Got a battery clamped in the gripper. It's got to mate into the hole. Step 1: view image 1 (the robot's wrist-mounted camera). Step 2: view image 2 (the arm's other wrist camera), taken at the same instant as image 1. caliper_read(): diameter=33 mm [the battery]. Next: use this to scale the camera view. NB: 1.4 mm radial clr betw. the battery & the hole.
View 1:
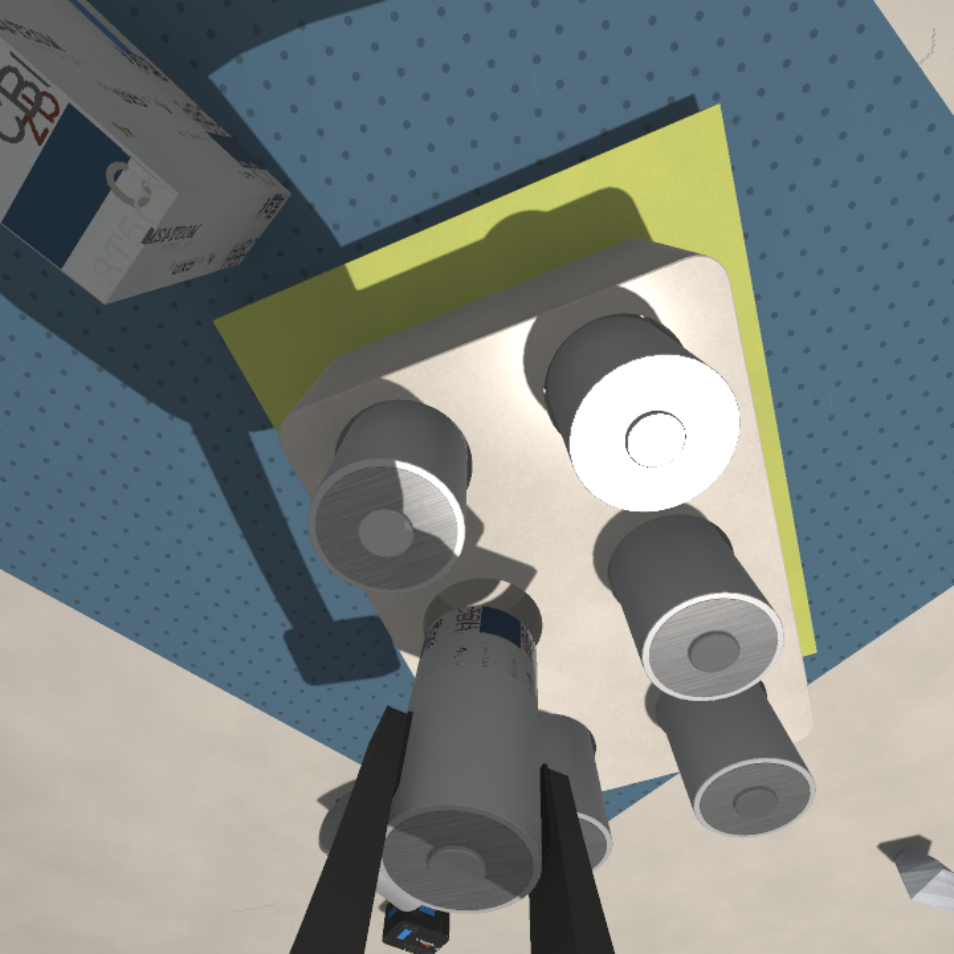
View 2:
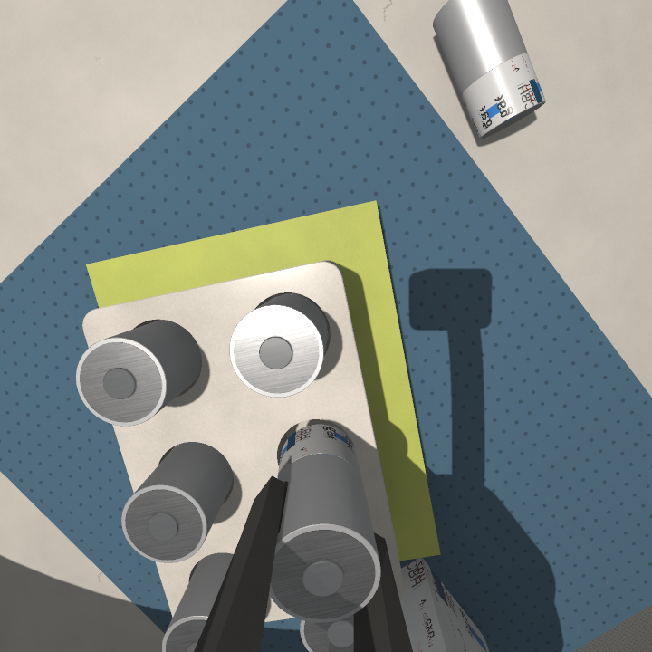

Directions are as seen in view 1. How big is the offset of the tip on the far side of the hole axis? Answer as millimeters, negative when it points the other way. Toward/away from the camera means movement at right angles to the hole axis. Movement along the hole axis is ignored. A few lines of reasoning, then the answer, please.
View 1: tip at x=479, y=652, hole at x=482, y=627
View 2: tip at x=318, y=459, hole at x=316, y=456
Let g be the gap along the axis, d the offset away from view 1's camera, and s the offset to the right in view 1
s ≈ -1.0 mm
In view 1 it looks 6.9 mm out along the axis: 0.64 g + 0.76 d = 6.9
In view 2 it looks 0.8 mm out along the axis: 0.47 g - 0.88 d - 0.03 s = 0.8
Solving: g = 7.2 mm, d = 3.0 mm
Answer: 3.0
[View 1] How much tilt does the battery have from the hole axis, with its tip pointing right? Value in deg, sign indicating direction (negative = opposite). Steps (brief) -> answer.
Tip at x=479, y=652
50 mm back along its center line: x=462, y=811
If it were straight, that would be at x=481, y=817
The difference has a component of 18.8 px left
At about 4.7 px/mm, that's 18.8 / 4.7 = 4.0 mm
Its back end leans asin(4.0 / 50) = 5° that way, so its tip points right
Answer: 5
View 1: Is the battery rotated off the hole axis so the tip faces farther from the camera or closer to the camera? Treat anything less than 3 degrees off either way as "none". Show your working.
Tip at x=479, y=652
50 mm back along its center line: x=462, y=811
If it were straight, that would be at x=481, y=817
The difference has a component of 5.0 px closer to the camera
At about 3.06 px/mm, that's 5.0 / 3.06 = 1.6 mm
Its back end leans asin(1.6 / 50) = 2° that way, so its tip points farther from the camera
Answer: none
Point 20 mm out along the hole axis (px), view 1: x=483, y=677
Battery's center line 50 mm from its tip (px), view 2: x=321, y=546
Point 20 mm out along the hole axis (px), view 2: x=313, y=481
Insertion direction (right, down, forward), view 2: [0.04, -0.17, 0.98]
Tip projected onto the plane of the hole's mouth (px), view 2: x=319, y=451
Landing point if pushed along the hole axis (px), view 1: x=479, y=635
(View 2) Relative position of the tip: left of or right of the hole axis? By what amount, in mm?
Right, 1.2 mm
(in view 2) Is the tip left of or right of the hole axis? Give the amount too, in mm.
Right, 1.2 mm
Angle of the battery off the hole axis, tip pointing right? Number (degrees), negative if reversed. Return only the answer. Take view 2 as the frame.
-5
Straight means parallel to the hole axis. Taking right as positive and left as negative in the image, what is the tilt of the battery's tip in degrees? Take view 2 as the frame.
-5°
